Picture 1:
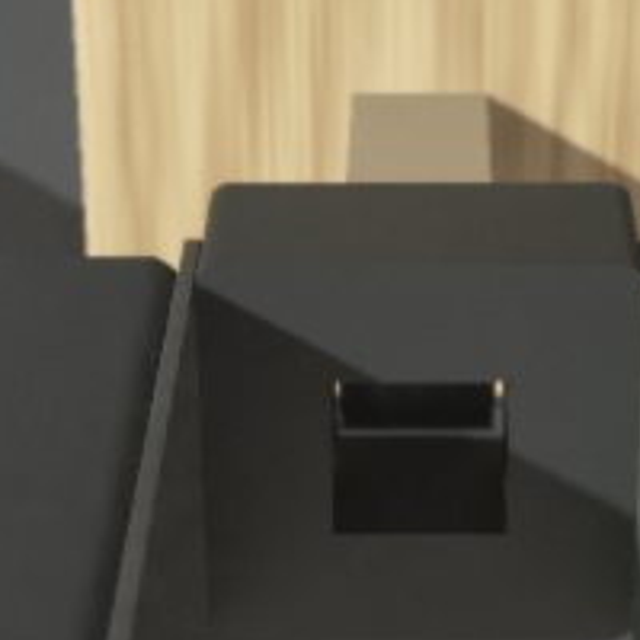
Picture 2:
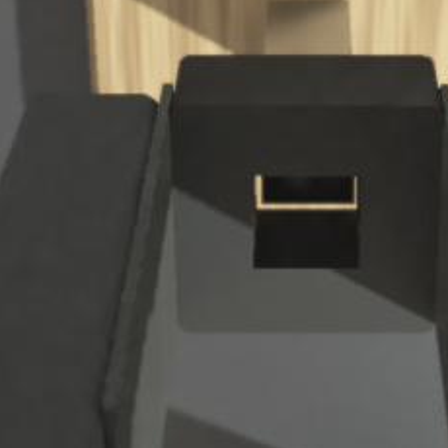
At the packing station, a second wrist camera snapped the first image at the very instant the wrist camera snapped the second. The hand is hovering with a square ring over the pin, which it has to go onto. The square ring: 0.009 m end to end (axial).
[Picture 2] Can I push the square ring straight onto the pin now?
Yes. It's lined up and straight, so guide it straight on.
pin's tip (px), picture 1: (417, 362)
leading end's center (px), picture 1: (420, 364)
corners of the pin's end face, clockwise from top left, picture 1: (338, 293), (496, 293), (494, 430), (340, 429)
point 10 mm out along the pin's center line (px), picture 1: (417, 474)
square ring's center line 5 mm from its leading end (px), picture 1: (420, 418)
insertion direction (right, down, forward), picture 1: [0.00, -0.42, 0.91]
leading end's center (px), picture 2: (306, 164)
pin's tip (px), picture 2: (308, 163)
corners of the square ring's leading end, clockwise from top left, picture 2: (178, 52), (435, 53), (426, 269), (185, 269)
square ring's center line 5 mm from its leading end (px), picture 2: (306, 197)
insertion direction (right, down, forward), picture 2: [0.00, -0.41, 0.91]
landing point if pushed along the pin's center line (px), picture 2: (306, 163)
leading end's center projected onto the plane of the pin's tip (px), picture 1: (420, 362)
